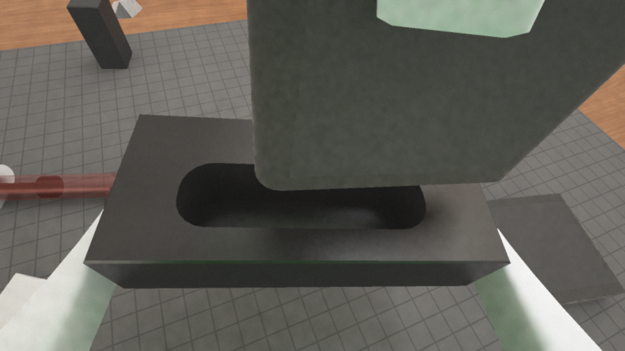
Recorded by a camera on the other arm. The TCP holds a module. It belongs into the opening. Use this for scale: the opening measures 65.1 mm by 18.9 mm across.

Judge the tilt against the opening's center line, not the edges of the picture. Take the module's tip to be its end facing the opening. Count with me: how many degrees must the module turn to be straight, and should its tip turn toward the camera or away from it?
3 degrees, away from the camera.
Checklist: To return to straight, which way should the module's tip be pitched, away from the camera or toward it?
The tip should be pitched 3° away from the camera.
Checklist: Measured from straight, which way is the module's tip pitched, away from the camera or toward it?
The tip is pitched 3° toward the camera.
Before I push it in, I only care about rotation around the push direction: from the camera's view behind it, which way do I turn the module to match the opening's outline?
Clockwise
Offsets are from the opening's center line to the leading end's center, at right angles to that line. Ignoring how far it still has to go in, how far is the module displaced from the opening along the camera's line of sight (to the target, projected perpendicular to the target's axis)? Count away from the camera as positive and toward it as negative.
+6.7 mm
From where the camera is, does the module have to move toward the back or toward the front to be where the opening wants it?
front
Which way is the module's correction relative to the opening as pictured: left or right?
Left
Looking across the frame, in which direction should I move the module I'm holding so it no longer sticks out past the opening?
To the left.
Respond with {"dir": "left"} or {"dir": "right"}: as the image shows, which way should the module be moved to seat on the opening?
{"dir": "left"}
